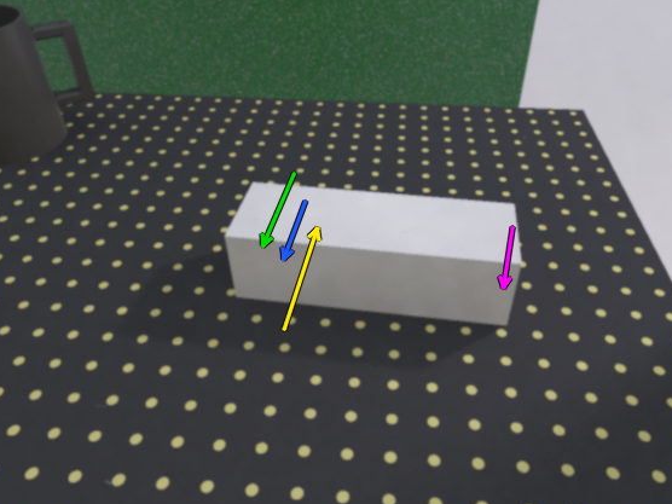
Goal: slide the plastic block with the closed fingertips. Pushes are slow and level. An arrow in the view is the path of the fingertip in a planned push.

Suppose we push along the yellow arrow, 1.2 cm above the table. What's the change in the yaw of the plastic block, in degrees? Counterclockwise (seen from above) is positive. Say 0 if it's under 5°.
-41
